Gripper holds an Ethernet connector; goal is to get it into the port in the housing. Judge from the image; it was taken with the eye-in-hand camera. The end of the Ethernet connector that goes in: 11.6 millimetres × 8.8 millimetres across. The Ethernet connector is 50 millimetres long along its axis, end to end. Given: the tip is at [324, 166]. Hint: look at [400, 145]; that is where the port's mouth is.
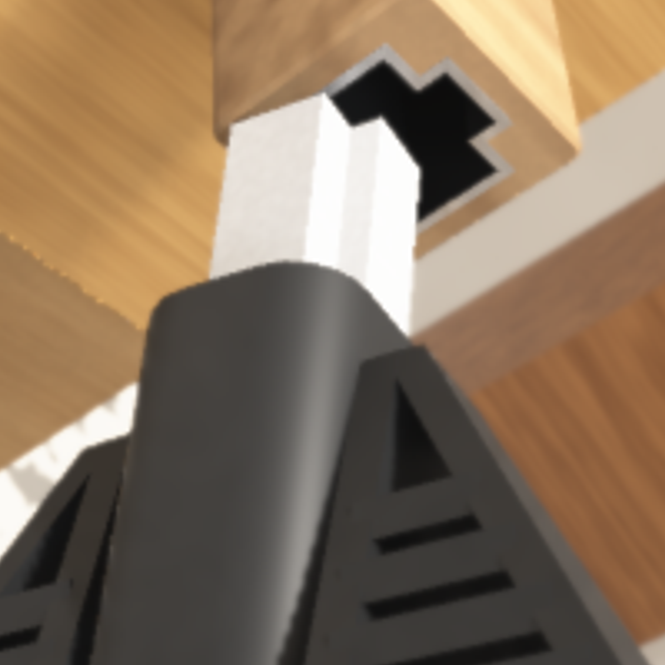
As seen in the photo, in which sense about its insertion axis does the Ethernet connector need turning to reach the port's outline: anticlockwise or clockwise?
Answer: anticlockwise
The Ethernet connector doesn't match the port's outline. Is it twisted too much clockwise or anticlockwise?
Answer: clockwise
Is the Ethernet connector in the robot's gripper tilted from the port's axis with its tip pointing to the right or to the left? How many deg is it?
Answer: 8 degrees right
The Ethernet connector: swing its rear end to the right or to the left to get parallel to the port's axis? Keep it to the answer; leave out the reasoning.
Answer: right
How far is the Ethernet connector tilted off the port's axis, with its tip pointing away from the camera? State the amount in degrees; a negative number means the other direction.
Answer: -6
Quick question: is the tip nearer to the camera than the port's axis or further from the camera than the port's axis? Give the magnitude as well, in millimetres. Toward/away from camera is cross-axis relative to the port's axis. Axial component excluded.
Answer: 0 mm
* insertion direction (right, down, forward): [-0.08, -0.81, 0.58]
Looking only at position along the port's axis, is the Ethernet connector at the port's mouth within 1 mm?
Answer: yes
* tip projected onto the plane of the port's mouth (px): [324, 157]
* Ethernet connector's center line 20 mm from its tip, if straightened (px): [342, 403]
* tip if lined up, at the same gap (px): [401, 154]
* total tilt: 10 degrees
